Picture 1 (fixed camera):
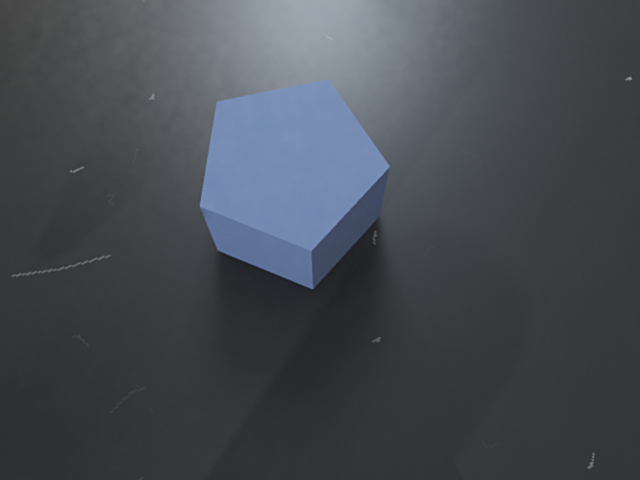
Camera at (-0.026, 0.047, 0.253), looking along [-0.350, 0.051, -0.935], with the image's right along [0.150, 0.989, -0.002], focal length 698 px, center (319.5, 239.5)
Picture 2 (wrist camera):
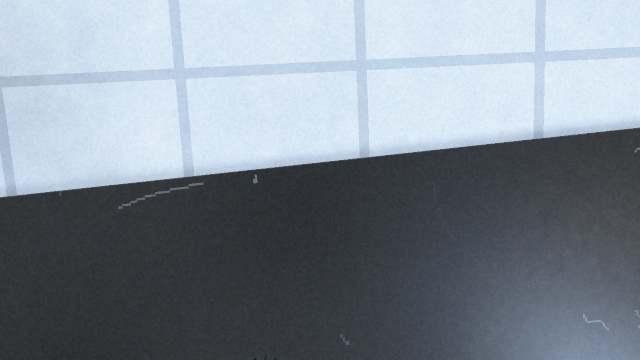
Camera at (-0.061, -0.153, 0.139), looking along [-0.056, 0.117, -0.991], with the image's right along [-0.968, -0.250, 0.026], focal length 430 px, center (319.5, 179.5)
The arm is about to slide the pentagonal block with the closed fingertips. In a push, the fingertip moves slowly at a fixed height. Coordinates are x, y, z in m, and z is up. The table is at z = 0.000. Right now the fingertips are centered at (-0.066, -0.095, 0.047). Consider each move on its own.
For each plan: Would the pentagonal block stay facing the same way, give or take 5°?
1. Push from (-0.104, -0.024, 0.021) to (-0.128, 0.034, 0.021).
Yes
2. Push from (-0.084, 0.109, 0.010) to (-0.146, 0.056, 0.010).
No
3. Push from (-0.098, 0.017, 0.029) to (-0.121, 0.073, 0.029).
No
